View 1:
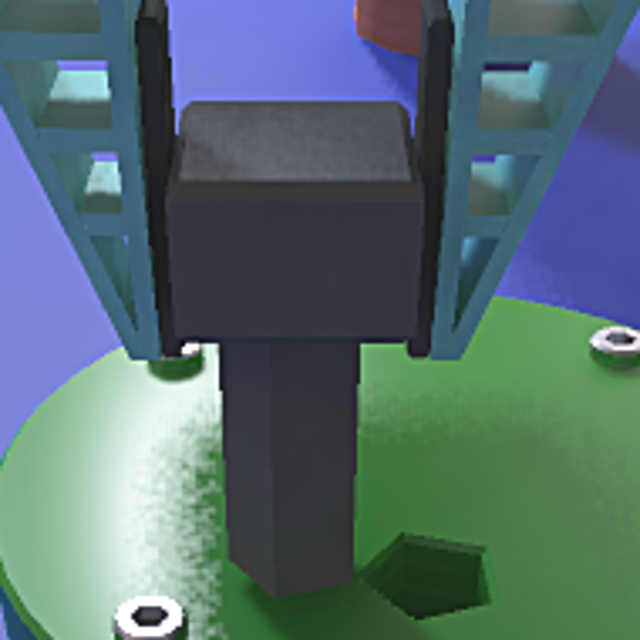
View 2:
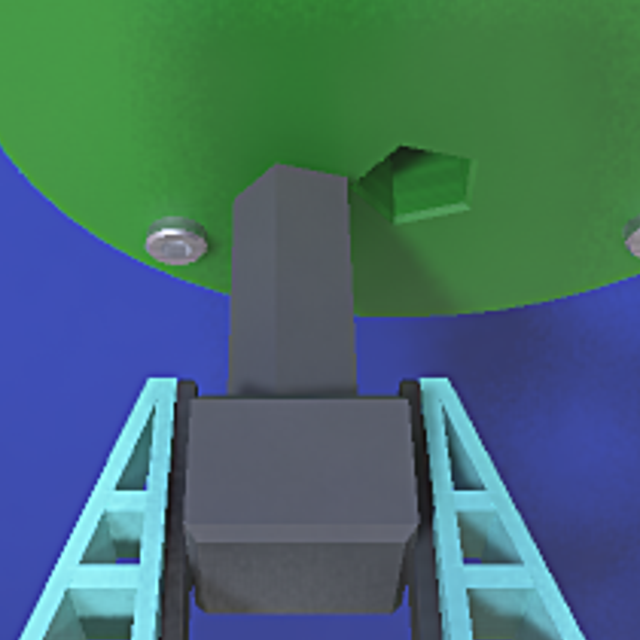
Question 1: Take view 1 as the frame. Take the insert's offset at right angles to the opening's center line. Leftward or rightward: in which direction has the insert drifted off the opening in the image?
Leftward

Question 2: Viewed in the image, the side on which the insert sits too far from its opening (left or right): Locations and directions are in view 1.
Left
